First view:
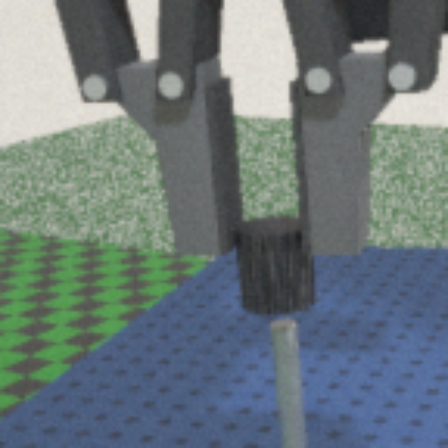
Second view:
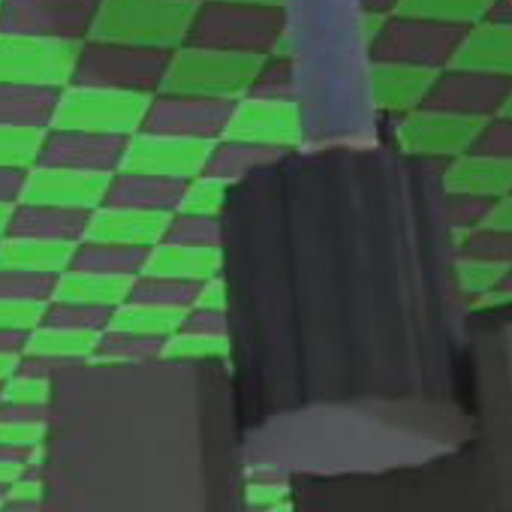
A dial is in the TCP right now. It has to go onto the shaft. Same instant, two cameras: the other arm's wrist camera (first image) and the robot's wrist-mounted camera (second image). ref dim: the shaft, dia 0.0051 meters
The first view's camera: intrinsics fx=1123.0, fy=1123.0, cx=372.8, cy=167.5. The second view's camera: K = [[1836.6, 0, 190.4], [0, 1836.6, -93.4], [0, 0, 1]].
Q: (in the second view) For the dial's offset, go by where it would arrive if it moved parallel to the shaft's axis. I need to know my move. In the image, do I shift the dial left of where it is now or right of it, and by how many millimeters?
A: Right of it, 0.9 mm
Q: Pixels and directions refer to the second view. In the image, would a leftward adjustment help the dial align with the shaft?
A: No
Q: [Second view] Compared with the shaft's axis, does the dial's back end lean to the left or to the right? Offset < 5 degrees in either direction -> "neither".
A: neither
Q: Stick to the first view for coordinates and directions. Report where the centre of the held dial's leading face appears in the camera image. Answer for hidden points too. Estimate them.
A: (279, 302)
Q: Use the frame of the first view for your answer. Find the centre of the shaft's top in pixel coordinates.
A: (283, 323)
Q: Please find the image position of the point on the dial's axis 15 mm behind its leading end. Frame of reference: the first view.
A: (272, 229)
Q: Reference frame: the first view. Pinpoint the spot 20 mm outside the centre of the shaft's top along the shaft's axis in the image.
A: (274, 225)
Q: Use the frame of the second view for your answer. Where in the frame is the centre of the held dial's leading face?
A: (331, 195)
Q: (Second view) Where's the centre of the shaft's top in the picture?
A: (340, 152)
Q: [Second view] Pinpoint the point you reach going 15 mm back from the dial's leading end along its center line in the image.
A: (356, 423)
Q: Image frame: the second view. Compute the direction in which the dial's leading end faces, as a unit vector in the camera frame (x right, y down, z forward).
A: [-0.06, -0.83, 0.56]
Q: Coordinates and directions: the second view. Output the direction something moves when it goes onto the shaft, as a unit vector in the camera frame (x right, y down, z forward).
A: [-0.06, -0.83, 0.56]
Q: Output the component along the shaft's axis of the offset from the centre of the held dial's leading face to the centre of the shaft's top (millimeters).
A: 3.7 mm
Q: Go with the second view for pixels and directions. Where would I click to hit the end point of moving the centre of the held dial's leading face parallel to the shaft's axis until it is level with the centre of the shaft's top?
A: (325, 144)
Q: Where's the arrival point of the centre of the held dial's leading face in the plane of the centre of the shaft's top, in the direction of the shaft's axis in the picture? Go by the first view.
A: (280, 320)
